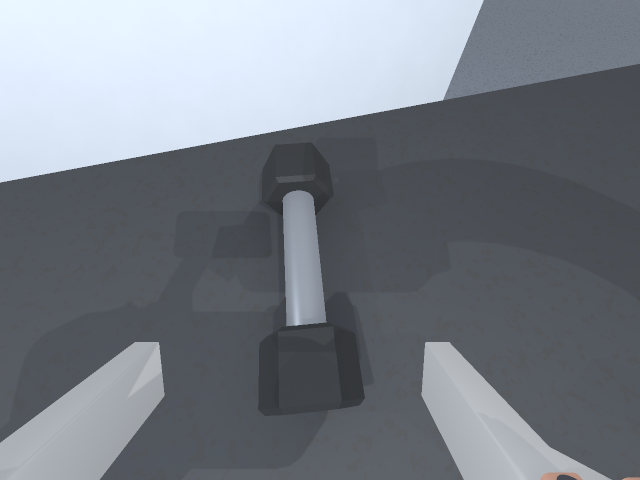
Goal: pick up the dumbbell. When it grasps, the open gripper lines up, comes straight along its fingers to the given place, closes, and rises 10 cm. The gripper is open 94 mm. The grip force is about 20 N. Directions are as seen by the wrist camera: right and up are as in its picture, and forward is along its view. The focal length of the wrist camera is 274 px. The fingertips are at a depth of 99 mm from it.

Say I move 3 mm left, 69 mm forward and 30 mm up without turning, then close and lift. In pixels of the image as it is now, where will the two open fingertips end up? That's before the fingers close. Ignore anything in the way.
(222, 266) and (375, 266)

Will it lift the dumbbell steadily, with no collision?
No.

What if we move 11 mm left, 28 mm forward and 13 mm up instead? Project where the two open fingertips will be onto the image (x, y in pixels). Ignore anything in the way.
(174, 311) and (377, 311)

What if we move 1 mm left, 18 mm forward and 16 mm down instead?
(183, 386) and (403, 386)

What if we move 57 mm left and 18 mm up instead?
(3, 318) and (264, 318)

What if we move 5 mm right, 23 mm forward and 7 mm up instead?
(202, 328) and (414, 328)

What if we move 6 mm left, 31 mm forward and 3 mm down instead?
(186, 344) and (386, 344)

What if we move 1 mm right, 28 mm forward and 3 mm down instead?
(198, 348) and (403, 348)

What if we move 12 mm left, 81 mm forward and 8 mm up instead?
(215, 298) and (358, 298)

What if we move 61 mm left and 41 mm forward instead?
(87, 331) and (272, 331)
